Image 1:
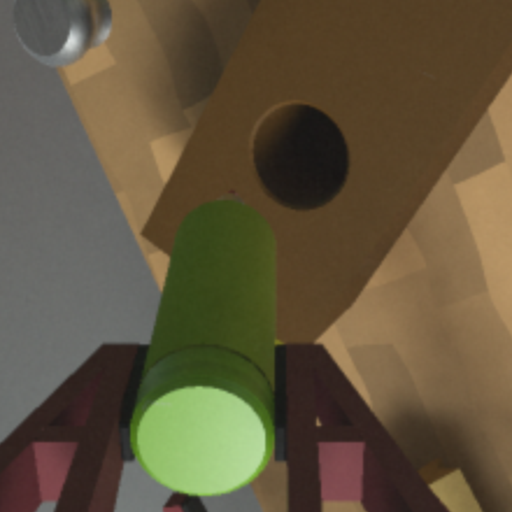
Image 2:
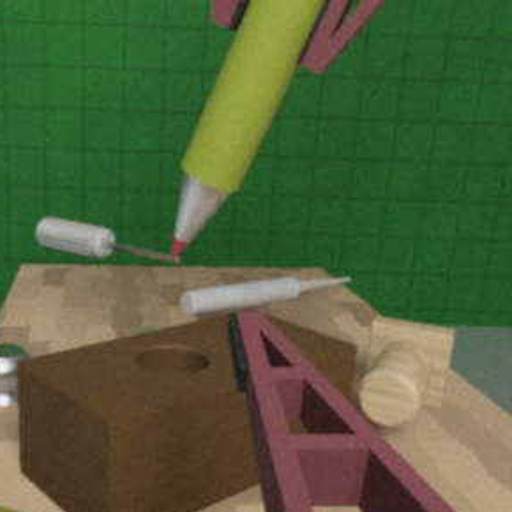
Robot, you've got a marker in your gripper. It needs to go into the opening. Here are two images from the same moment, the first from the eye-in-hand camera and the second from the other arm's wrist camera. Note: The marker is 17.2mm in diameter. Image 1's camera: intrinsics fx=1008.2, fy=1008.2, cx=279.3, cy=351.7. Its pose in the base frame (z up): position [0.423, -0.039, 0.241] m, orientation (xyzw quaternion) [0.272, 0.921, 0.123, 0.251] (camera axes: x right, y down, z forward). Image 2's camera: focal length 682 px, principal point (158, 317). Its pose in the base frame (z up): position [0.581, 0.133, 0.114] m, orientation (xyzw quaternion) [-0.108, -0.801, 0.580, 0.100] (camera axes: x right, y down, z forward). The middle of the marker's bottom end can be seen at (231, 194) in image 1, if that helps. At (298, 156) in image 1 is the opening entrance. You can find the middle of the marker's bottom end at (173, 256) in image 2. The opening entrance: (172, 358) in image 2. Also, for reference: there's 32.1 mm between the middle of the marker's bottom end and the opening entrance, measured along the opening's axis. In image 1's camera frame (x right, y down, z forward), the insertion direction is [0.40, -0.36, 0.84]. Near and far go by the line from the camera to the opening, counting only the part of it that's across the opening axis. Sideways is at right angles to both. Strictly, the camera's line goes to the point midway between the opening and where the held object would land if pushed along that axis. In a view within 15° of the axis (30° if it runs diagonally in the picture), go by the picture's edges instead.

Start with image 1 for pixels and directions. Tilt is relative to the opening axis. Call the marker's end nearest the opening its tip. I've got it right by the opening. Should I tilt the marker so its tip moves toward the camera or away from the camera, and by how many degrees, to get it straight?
Tip toward the camera, 18°
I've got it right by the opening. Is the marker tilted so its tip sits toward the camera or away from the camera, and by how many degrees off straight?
Tip away from the camera, 18°
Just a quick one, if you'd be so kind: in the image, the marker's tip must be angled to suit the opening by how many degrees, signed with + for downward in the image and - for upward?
+16°
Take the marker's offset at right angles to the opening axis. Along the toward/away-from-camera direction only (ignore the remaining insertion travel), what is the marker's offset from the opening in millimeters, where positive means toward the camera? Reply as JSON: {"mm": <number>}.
{"mm": -1.1}
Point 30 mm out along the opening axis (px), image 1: (239, 187)
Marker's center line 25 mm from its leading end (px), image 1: (225, 244)
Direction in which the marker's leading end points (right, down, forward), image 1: [0.00, -0.48, 0.88]
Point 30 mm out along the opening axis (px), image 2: (176, 263)
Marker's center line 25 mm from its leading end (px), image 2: (208, 180)
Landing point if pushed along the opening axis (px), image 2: (169, 358)
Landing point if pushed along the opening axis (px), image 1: (295, 160)
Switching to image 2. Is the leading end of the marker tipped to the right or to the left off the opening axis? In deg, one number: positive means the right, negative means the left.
-20
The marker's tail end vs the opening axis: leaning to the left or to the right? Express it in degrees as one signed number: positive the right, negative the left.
+20
